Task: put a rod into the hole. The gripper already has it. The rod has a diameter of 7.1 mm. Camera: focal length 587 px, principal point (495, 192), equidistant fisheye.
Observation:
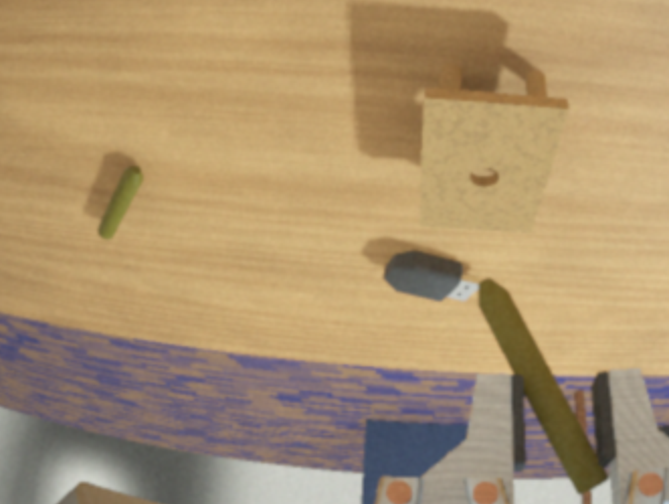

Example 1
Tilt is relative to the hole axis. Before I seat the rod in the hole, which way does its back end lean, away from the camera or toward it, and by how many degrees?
Away from the camera, by 11 degrees.

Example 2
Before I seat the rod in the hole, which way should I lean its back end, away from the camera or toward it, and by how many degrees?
Toward the camera, by 11 degrees.

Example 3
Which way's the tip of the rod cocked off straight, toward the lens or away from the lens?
Toward

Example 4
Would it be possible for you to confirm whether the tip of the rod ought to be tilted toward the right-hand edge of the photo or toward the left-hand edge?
It ought to be tilted toward the right-hand edge.

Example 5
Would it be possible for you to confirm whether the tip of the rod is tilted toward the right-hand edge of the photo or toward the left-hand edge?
It is tilted toward the left-hand edge.

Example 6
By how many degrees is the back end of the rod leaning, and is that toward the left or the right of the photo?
26°, toward the right.

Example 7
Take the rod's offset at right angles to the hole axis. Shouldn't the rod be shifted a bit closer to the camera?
No
